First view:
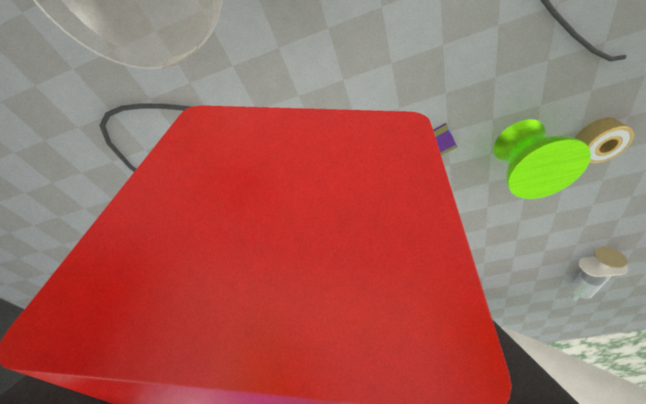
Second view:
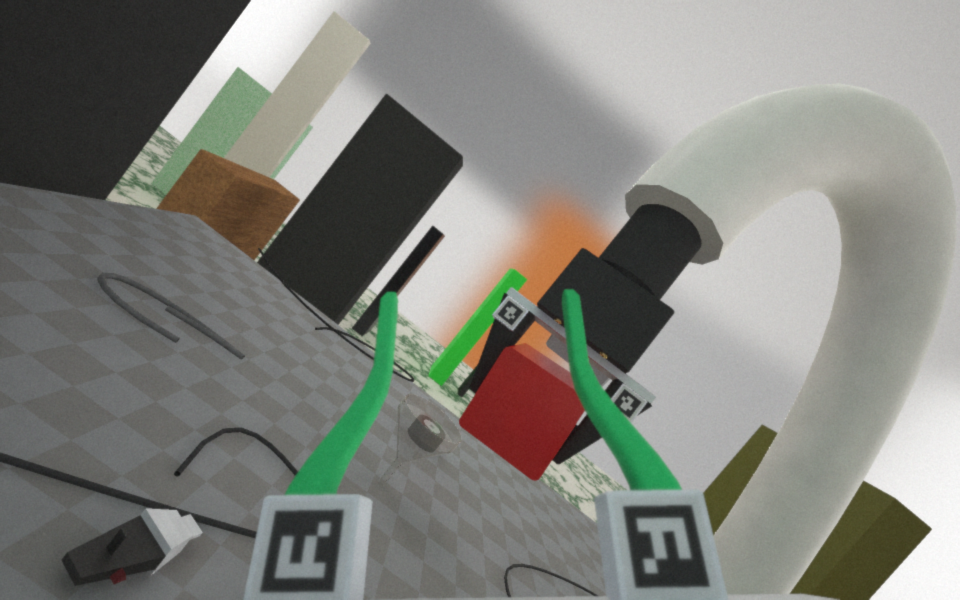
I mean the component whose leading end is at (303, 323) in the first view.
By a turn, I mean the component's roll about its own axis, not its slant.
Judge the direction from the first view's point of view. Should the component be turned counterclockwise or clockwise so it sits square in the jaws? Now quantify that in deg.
counterclockwise, 5°
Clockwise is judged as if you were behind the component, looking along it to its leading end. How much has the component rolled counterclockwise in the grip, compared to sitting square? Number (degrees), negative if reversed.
-5
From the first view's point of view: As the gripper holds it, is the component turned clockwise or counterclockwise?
clockwise
